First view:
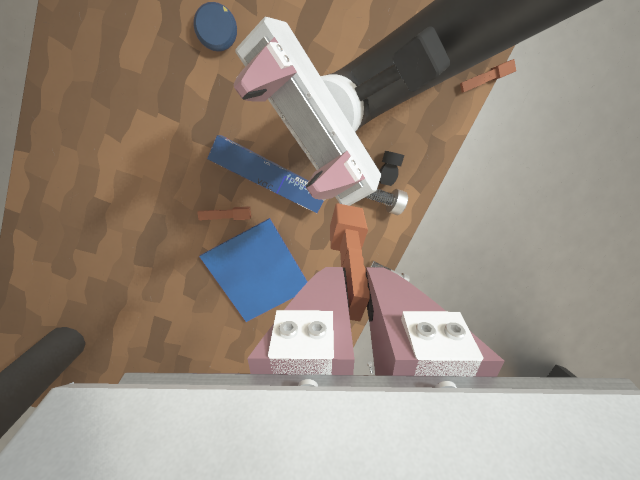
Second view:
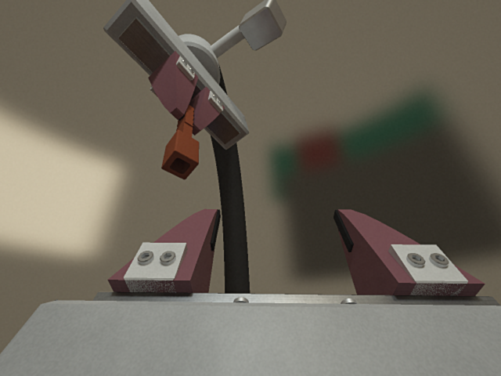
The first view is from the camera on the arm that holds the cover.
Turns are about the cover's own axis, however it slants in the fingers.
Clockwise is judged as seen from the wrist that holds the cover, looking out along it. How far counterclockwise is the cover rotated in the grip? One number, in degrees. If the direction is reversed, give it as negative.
-12
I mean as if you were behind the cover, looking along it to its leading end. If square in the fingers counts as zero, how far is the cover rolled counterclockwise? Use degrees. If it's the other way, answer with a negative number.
-12
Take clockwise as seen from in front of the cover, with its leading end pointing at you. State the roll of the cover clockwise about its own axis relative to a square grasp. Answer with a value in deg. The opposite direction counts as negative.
-12
